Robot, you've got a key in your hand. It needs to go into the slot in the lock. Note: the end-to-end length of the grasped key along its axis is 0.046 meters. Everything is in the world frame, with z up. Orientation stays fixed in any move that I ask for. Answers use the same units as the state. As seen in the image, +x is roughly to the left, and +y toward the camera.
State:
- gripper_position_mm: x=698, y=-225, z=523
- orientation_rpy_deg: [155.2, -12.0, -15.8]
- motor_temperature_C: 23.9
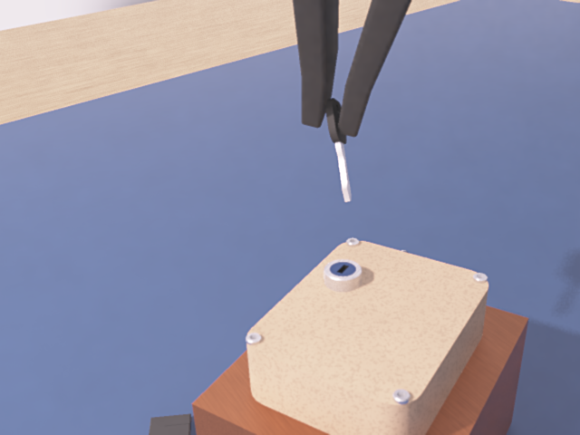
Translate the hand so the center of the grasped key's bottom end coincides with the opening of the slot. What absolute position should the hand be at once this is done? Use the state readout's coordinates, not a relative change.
x=701, y=-223, z=489
